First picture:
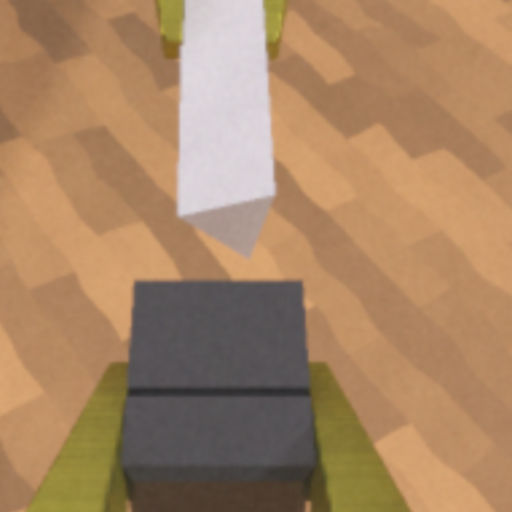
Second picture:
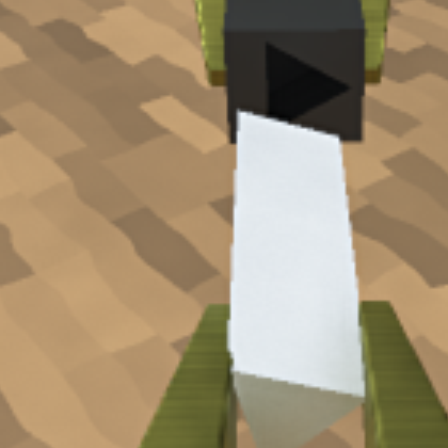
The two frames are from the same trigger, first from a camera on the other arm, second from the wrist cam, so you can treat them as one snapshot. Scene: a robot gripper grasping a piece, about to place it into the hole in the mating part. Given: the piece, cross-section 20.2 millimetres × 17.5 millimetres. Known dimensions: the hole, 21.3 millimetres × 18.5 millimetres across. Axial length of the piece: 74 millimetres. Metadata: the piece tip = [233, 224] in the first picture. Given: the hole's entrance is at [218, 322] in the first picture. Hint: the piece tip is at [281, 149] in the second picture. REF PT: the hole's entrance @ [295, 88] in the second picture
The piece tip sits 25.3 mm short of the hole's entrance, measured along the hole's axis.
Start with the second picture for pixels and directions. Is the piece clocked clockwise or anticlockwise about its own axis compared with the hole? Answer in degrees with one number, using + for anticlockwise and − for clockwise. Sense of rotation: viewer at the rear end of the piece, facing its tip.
13
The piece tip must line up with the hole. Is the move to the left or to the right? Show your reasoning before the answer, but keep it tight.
Tip at [281, 149], hole at [295, 88]
Gap along the axis ≈ 25.3 mm
Pushed straight in, it lands at [280, 94]
Its miss has a component of 14.8 px to the left
Scale that way ≈ 4.66 px/mm
Offset = 14.8 / 4.66 = 3.2 mm
Answer: right
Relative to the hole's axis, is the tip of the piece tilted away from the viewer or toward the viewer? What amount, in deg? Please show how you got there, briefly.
Tip at [281, 149]
50 mm back along its center line: [285, 306]
If it were straight, that would be at [282, 300]
The difference has a component of 6.0 px away from the viewer
At about 5.14 px/mm, that's 6.0 / 5.14 = 1.2 mm
Its rear end leans asin(1.2 / 50) = 1° that way, so its tip points toward the viewer
Answer: toward, 1 deg
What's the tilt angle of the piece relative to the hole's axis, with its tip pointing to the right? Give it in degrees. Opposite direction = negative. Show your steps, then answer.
Tip at [281, 149]
50 mm back along its center line: [285, 306]
If it were straight, that would be at [282, 300]
The difference has a component of 2.9 px to the right
At about 6.39 px/mm, that's 2.9 / 6.39 = 0.5 mm
Its rear end leans asin(0.5 / 50) = 1° that way, so its tip points to the left
Answer: -1
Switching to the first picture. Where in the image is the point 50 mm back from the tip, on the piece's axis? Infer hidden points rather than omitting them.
[229, 66]
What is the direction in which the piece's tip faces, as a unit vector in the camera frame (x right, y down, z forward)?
[0.01, 0.83, -0.56]
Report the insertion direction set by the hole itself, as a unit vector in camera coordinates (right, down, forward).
[0.00, 0.84, -0.54]
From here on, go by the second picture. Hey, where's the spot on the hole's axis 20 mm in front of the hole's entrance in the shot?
[296, 131]
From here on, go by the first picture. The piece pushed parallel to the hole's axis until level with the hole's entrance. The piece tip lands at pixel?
[235, 326]
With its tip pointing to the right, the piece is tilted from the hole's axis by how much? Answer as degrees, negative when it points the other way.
1
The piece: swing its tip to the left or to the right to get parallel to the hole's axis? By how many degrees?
left, 1 deg
